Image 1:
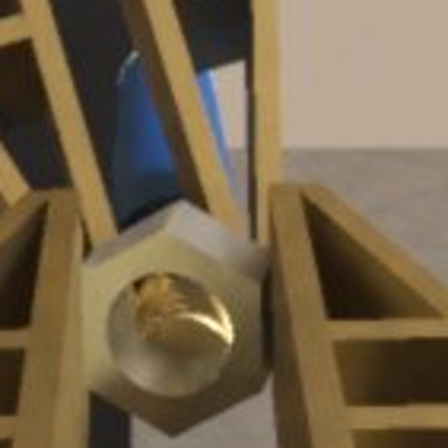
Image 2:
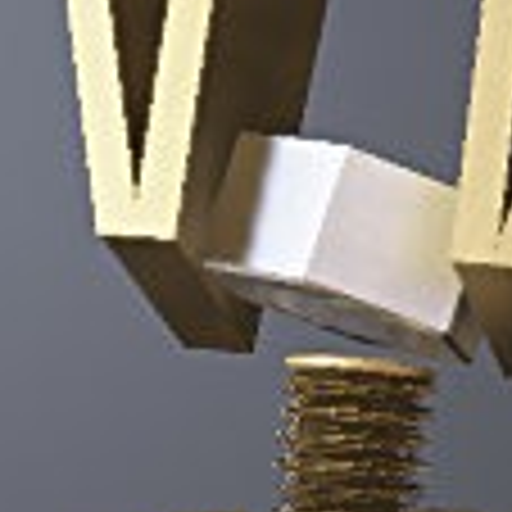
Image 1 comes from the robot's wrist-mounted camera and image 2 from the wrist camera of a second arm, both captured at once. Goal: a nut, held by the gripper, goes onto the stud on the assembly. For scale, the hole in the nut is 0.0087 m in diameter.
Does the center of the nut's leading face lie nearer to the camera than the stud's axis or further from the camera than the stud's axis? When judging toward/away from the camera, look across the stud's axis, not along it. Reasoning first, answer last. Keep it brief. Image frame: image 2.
Image 2: leading end at (334, 316), stud at (362, 363)
Image 1: leading end at (186, 298), stud at (183, 366)
Let g be the gap along the axis, d the offset away from image 2's camera, and s the offset to the right in image 2
s ≈ -1.6 mm
In image 2 it looks 2.1 mm out along the axis: 1.0 g - 0.08 d = 2.1
In image 1 it looks -4.6 mm out along the axis: 0.3 g + 0.93 d + 0.2 s = -4.6
Solving: g = 1.7 mm, d = -5.1 mm
Answer: nearer
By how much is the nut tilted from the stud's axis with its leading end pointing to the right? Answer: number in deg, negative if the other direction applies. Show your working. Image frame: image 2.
Leading end at (334, 316)
10 mm back along its center line: (399, 124)
If it were straight, that would be at (355, 114)
The difference has a component of 44.7 px to the right
At about 20.34 px/mm, that's 44.7 / 20.34 = 2.2 mm
Its tail end leans asin(2.2 / 10) = 13° that way, so its leading end points to the left
Answer: -13
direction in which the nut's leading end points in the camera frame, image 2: [-0.32, 0.92, -0.20]
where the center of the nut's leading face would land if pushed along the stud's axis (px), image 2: (331, 351)
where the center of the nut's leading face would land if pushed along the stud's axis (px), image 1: (186, 292)
